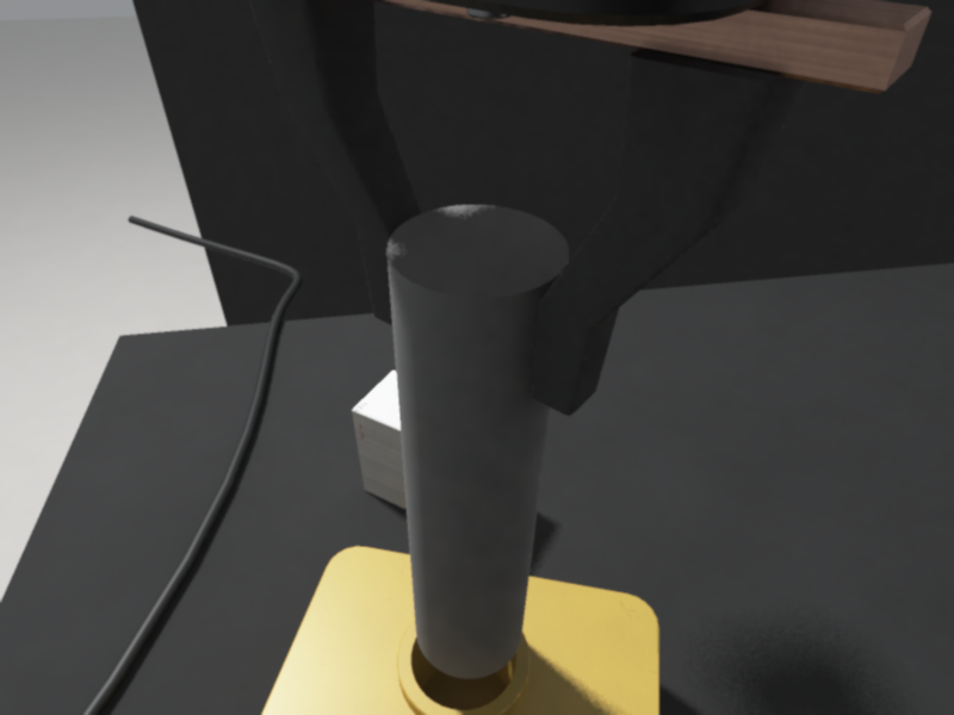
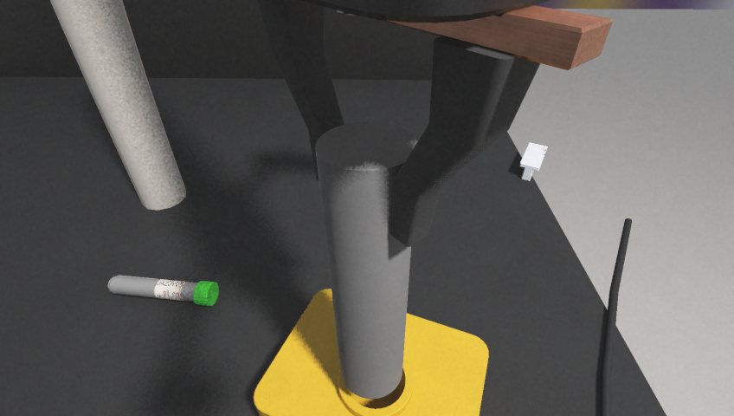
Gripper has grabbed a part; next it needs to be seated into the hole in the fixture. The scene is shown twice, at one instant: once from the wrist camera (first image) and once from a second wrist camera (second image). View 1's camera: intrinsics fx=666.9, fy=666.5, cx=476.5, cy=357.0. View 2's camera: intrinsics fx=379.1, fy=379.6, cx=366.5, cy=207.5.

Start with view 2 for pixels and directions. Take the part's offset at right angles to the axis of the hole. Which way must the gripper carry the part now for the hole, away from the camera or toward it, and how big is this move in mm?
Away from the camera, 1.9 mm.

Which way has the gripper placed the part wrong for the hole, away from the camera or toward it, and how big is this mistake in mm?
Toward the camera, 1.9 mm.

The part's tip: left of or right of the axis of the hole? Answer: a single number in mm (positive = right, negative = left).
-2.1

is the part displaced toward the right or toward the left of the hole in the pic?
toward the left

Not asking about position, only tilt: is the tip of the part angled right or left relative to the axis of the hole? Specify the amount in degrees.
1° right

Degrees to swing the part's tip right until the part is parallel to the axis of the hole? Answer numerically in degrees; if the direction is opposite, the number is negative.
-1

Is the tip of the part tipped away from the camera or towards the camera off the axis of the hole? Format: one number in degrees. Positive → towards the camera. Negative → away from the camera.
+1
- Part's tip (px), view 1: (469, 625)
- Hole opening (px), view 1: (463, 655)
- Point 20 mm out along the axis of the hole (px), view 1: (462, 620)
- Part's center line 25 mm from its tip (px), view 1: (470, 576)
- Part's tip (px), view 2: (371, 368)
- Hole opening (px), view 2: (375, 377)
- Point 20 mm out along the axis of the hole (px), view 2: (376, 357)
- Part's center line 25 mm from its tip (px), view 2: (371, 338)
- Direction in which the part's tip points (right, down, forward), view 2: [0.02, 0.79, 0.61]
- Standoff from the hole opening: 13.4 mm
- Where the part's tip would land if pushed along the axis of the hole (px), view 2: (371, 381)
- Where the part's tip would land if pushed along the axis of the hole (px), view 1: (469, 648)

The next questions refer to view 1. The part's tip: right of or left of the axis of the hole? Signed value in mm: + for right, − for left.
+1.8

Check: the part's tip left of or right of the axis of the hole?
Right
